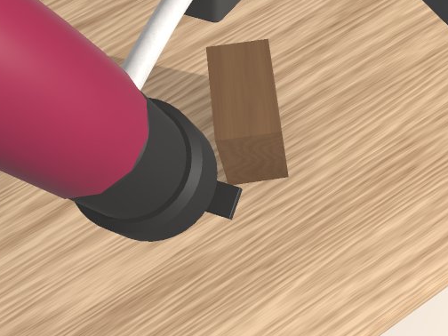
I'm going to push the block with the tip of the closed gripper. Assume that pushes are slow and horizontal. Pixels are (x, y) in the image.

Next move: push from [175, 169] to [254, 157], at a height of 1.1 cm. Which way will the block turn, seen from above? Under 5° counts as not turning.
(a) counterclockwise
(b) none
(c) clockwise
a
